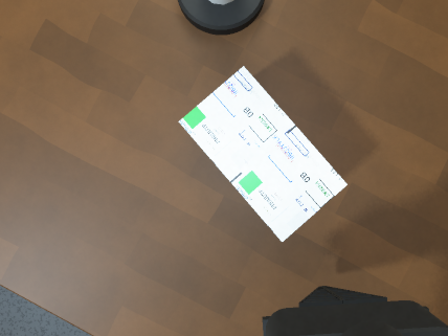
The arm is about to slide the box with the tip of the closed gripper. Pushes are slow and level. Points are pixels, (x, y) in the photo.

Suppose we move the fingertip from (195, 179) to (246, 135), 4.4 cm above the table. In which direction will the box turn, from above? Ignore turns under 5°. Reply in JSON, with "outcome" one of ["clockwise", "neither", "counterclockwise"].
{"outcome": "clockwise"}
